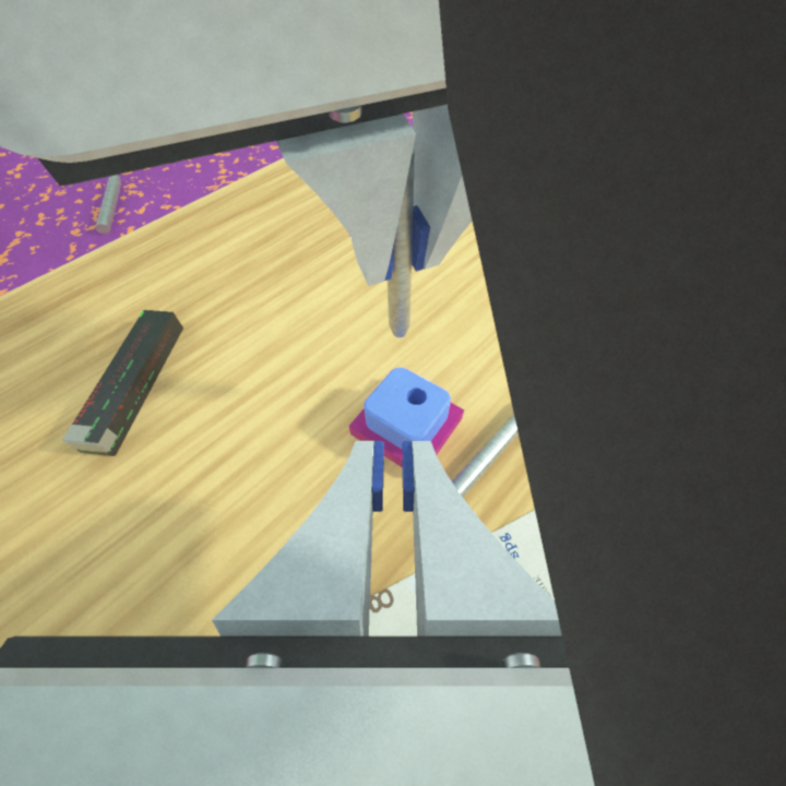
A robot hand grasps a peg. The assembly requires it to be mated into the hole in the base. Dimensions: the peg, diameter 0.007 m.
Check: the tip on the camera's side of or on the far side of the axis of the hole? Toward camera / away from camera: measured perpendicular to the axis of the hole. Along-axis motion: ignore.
far side
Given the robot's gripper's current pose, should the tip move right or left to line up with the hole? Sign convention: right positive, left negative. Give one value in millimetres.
6.4
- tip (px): (399, 332)
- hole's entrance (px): (416, 396)
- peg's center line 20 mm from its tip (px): (399, 285)
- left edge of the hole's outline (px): (406, 395)
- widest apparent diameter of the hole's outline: 20 px
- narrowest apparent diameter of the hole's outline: 17 px
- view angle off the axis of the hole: 32.9°
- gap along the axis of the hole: 26.8 mm
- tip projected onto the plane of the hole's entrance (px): (399, 379)
